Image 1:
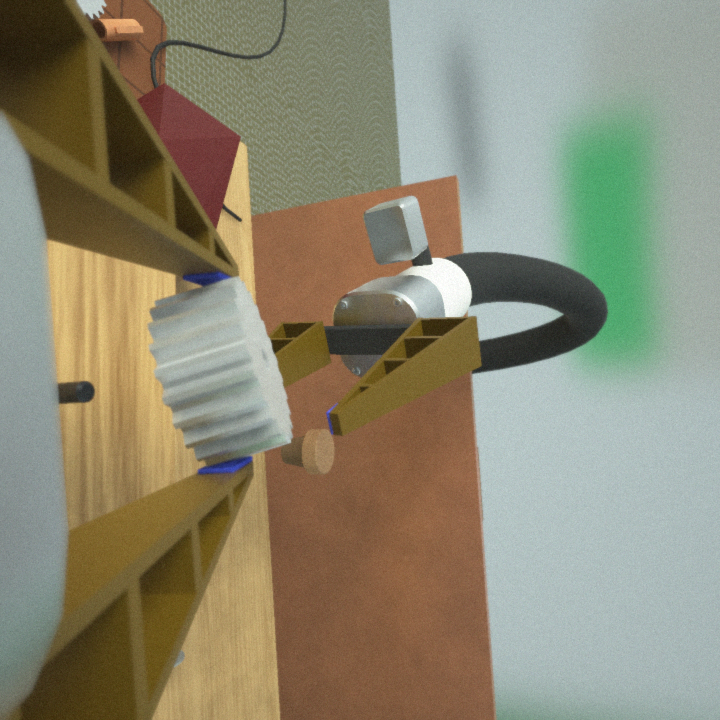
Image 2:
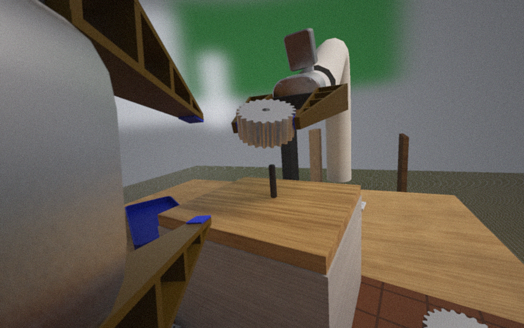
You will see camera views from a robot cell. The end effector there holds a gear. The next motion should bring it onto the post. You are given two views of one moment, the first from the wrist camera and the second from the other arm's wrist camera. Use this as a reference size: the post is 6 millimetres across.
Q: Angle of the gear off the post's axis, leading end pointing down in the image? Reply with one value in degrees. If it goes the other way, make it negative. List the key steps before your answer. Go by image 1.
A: Leading end at (190, 382)
20 mm back along its center line: (262, 360)
If it were straight, that would be at (254, 378)
The difference has a component of 17.9 px up in the image
At about 3.8 px/mm, that's 17.9 / 3.8 = 4.7 mm
Its rear end leans asin(4.7 / 20) = 14° that way, so its leading end points down in the image
So: +14
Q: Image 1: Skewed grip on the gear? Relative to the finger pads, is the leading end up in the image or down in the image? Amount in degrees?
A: down, 13°
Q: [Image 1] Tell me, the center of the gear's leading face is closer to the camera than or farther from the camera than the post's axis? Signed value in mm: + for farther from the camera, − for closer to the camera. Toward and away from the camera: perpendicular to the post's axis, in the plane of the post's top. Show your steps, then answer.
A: Image 1: leading end at (190, 382), post at (88, 391)
Image 2: leading end at (266, 133), post at (271, 164)
Let g be the gap along the axis, d the offset away from image 1's camera, and s the offset downward in image 1
s ≈ -0.6 mm
In image 1 it looks 24.0 mm out along the axis: 0.64 g + 0.77 d = 24.0
In image 2 it looks 26.3 mm out along the axis: 0.98 g - 0.18 d + 0.08 s = 26.3
Solving: g = 28.3 mm, d = 7.7 mm
So: +7.7
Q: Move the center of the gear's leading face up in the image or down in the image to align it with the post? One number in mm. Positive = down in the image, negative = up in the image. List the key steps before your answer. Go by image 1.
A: Leading end at (190, 382), post at (88, 391)
Gap along the axis ≈ 28.2 mm
Pushed straight on, it lands at (111, 388)
Its miss has a component of 2.1 px up in the image
Scale that way ≈ 3.56 px/mm
Offset = 2.1 / 3.56 = 0.6 mm
So: +0.6
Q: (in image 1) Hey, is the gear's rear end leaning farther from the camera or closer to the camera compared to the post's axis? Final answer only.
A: farther
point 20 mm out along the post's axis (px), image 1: (145, 387)
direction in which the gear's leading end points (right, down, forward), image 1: [-0.95, 0.30, -0.06]
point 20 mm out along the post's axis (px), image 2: (270, 142)
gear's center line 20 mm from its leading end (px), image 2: (265, 110)
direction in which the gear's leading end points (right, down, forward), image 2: [0.03, 0.80, 0.60]
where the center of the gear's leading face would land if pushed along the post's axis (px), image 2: (268, 166)
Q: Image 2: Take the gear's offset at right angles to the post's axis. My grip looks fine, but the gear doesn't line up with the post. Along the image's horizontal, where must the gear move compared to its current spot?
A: To the right of it.
